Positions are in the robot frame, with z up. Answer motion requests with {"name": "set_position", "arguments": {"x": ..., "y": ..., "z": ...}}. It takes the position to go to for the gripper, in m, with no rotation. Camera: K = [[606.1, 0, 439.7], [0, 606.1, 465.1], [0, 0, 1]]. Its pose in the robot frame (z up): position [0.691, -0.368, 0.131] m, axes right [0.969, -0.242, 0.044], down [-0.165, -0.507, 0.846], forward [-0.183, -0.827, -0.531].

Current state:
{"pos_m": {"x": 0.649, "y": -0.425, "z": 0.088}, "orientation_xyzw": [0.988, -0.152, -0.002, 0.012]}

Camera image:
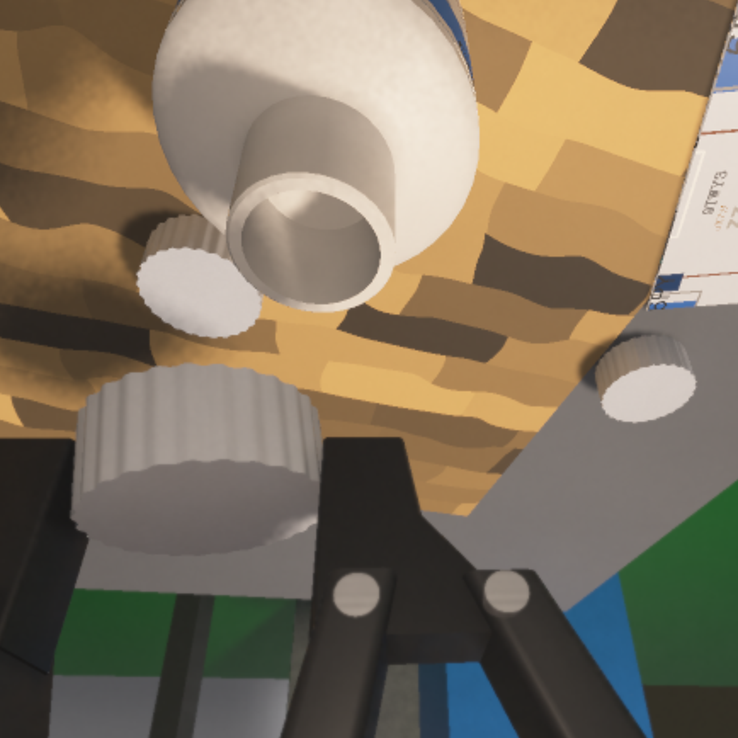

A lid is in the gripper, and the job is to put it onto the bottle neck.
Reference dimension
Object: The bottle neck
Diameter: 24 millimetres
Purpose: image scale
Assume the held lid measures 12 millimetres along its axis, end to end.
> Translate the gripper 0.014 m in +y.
{"name": "set_position", "arguments": {"x": 0.649, "y": -0.411, "z": 0.088}}
